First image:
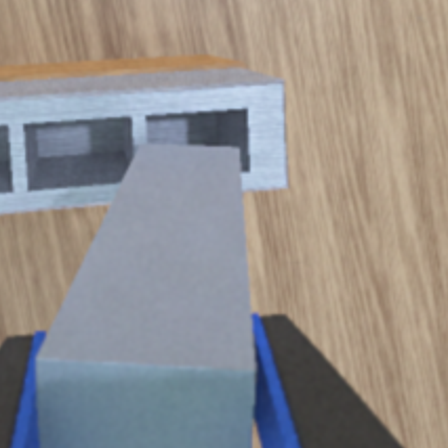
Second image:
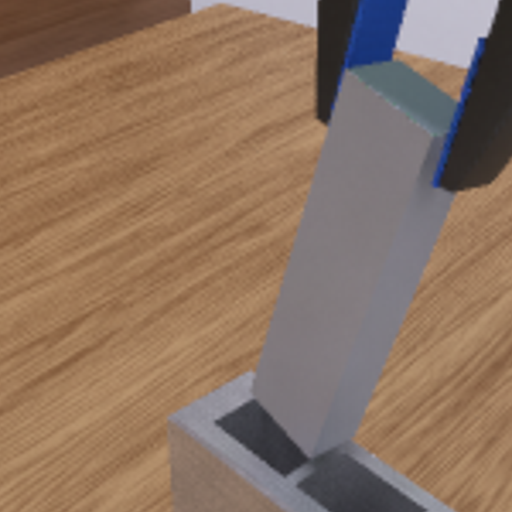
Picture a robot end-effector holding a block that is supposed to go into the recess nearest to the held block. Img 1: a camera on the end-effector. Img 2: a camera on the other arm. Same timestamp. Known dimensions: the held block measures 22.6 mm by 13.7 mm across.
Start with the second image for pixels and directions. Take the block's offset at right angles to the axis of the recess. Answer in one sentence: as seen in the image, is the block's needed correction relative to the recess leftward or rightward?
Its needed correction is leftward.
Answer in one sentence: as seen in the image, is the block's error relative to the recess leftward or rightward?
Its error is rightward.
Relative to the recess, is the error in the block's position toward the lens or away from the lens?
Away from the lens
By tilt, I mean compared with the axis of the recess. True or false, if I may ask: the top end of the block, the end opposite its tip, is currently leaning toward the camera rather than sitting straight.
True
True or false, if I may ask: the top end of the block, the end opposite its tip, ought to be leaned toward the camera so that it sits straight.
False
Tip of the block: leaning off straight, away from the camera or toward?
Away
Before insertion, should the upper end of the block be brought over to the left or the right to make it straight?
left
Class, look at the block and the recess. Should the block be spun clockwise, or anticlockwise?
anticlockwise
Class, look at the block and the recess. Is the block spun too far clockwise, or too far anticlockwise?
clockwise
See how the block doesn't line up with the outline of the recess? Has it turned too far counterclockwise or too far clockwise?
clockwise
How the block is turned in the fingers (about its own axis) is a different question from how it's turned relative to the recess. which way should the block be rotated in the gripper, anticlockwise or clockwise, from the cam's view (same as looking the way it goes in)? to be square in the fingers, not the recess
anticlockwise
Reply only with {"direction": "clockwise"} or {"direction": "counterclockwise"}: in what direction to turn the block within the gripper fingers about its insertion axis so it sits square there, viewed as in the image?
{"direction": "counterclockwise"}
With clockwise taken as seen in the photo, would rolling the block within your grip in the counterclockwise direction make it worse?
No
